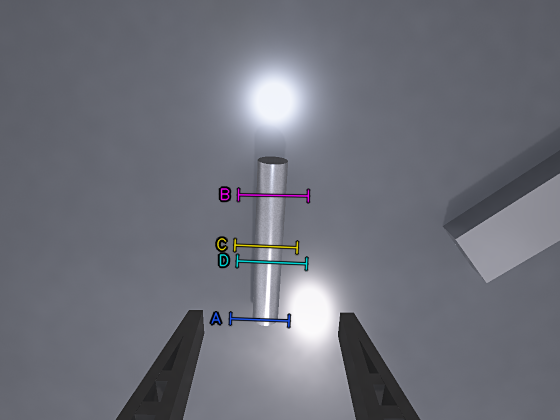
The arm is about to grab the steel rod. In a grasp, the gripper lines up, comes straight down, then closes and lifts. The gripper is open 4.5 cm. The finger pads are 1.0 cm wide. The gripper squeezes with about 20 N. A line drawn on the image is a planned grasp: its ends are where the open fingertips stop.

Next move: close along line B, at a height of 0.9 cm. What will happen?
It's held firmly, and lifts cleanly.
